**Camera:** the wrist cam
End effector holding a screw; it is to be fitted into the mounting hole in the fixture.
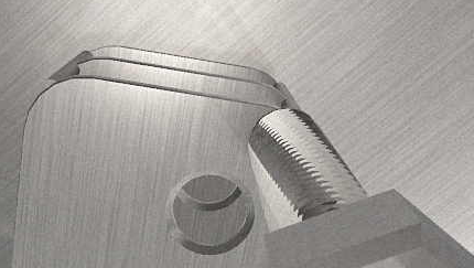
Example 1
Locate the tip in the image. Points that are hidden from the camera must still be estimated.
x=285, y=143

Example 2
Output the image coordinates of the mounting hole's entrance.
x=210, y=213

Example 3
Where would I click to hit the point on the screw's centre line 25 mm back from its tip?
x=296, y=167

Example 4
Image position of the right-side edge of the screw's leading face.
x=319, y=136

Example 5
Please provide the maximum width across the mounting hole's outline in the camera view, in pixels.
75

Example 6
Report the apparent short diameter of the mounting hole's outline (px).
71

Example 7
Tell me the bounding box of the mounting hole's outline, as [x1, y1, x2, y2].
[172, 176, 247, 248]

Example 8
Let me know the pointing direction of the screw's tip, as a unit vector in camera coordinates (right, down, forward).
[0.00, -0.32, 0.95]

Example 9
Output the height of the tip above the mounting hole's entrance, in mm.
3

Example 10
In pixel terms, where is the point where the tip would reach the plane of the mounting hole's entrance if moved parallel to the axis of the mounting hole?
x=284, y=140

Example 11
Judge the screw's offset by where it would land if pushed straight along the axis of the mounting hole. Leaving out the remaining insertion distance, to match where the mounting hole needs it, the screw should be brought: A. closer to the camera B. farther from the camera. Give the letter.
B

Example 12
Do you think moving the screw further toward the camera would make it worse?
Yes

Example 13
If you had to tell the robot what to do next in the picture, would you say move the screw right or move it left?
I'd say move it left.

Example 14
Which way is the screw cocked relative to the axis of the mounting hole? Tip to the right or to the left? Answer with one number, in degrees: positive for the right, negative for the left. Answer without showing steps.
0
